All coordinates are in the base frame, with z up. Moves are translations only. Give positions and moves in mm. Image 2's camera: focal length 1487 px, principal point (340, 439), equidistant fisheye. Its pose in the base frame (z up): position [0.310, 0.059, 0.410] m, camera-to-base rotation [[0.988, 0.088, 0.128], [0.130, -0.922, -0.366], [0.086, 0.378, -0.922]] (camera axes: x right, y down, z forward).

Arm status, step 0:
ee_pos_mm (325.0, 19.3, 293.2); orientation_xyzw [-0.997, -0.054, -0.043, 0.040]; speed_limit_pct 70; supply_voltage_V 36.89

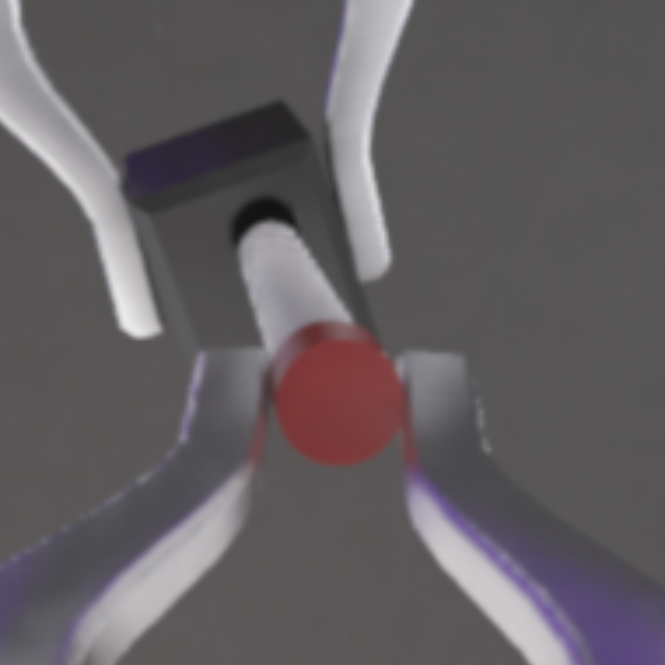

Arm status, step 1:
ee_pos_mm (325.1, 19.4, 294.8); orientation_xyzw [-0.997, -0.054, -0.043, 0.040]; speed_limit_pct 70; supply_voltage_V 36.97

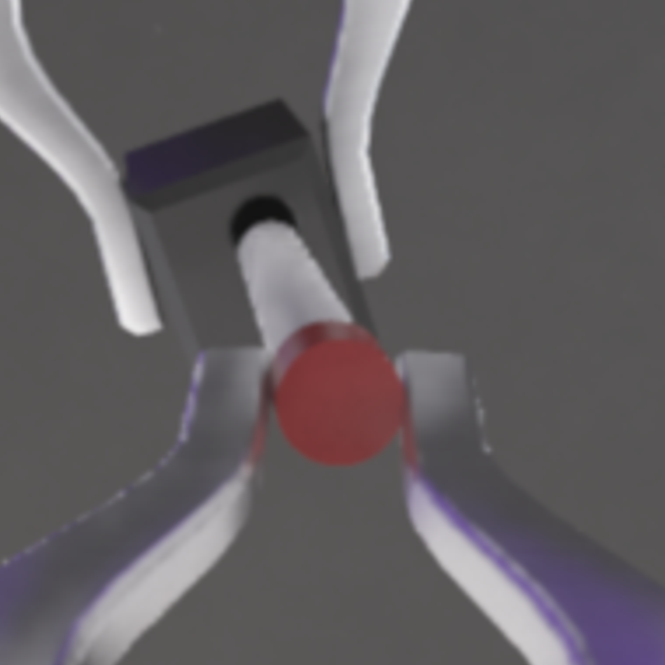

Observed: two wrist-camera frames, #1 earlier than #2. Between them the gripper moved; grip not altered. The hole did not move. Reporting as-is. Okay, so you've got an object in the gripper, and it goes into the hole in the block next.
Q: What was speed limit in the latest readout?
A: 70%
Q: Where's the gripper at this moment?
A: (325.1, 19.4, 294.8)
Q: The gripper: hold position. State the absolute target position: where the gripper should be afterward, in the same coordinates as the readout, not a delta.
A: (325.1, 19.4, 294.8)
